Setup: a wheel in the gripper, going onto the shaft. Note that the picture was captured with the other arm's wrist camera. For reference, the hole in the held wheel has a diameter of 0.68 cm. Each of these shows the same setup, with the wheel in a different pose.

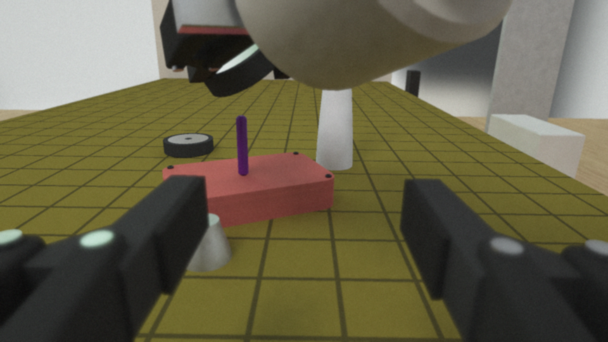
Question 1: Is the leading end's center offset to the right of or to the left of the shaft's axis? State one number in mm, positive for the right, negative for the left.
+4.3
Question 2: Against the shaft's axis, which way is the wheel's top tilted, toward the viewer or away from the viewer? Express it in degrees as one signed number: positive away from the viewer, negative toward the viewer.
-15.0
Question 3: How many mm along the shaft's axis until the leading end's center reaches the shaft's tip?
25.8 mm

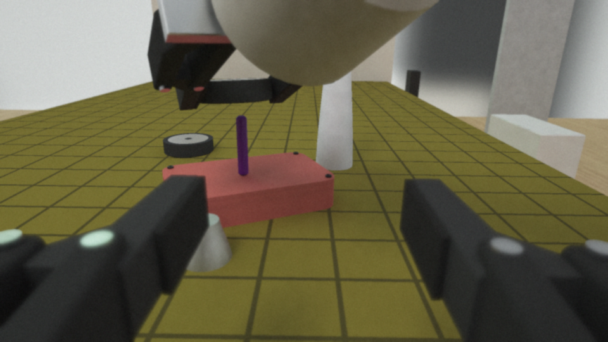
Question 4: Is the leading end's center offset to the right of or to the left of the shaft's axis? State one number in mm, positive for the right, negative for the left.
-3.7
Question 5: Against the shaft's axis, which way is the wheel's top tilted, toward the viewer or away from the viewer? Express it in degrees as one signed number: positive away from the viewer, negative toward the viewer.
+4.5
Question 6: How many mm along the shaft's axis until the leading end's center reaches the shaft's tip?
9.2 mm

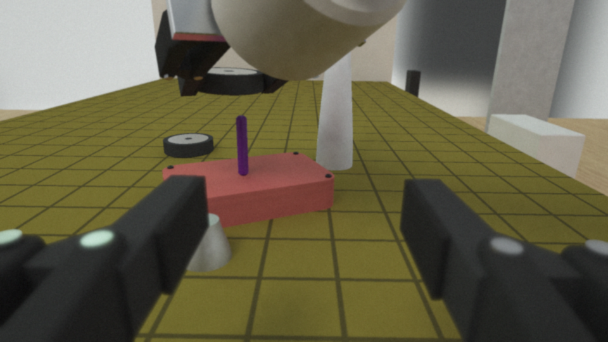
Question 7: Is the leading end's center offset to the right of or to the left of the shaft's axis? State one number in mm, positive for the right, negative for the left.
-6.7
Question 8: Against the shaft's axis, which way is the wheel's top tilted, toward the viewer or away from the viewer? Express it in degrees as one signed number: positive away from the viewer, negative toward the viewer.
-1.8
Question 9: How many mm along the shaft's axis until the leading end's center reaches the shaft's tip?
11.8 mm

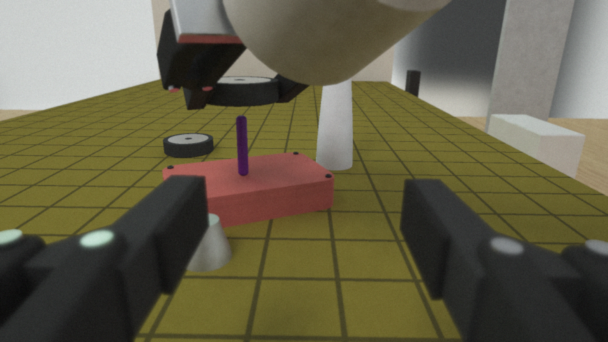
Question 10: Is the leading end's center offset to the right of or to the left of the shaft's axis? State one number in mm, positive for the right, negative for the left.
0.0
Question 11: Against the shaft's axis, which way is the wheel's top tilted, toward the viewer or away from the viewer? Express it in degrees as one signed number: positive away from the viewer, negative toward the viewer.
0.0
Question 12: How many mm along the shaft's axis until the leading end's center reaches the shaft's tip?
9.1 mm

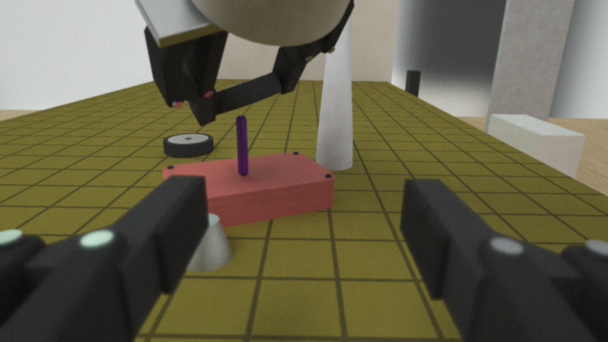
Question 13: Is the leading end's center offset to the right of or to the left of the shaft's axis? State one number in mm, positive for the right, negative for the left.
+3.9
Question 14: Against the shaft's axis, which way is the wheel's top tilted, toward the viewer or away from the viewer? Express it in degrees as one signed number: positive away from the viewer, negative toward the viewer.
+5.7
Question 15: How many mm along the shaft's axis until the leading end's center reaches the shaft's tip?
7.4 mm

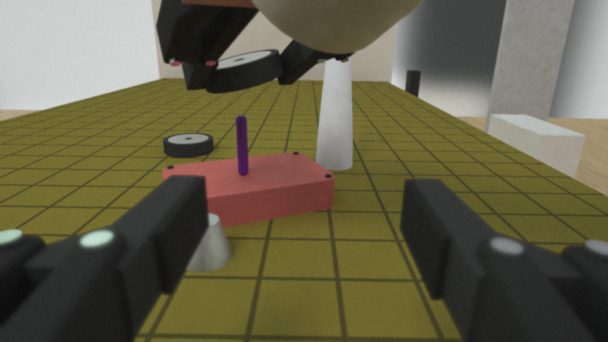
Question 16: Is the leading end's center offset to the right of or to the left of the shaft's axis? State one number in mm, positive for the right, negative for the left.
+3.1
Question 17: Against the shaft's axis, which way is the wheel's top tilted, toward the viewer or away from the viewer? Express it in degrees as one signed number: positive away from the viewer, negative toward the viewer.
-4.7
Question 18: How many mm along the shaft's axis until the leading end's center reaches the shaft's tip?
21.1 mm

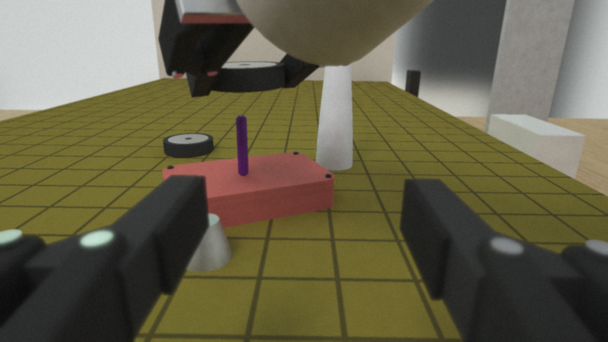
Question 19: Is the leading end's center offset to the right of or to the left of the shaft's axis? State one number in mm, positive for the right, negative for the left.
+3.4
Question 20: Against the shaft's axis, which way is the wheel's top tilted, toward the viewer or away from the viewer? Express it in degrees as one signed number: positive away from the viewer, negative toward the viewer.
-1.5
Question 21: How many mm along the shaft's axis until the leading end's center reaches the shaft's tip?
17.9 mm

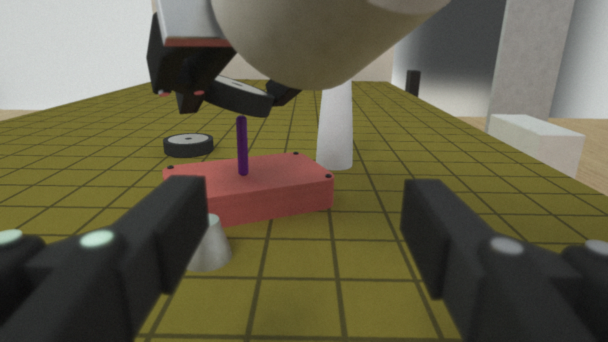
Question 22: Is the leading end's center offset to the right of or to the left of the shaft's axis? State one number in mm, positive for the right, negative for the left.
-5.5
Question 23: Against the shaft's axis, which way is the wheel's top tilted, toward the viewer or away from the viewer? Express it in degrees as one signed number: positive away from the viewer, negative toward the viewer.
+0.2
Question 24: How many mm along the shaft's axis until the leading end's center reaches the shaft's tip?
7.8 mm
